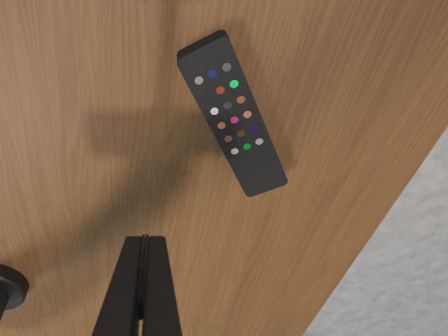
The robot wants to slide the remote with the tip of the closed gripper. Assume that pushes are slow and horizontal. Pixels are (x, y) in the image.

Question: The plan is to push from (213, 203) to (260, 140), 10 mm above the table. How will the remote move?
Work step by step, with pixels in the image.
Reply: In the image, it goes mostly up.
The center of mass is at (237, 124).
The push's line passes right of the center of mass.
Pushing up, right of the center of mass, turns it counterclockwise.
Answer: It slides, and turns counterclockwise by about 30° (seen from above).
